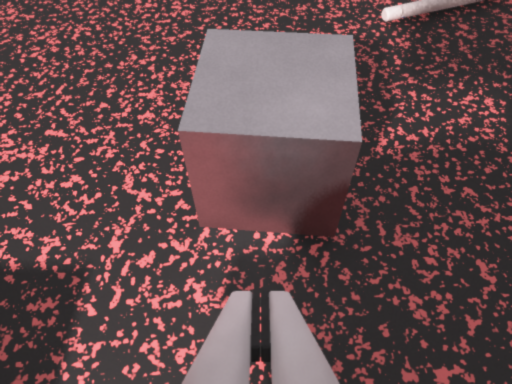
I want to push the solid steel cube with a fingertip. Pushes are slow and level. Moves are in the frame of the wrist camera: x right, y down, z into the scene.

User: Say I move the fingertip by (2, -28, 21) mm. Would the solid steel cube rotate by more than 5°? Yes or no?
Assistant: No
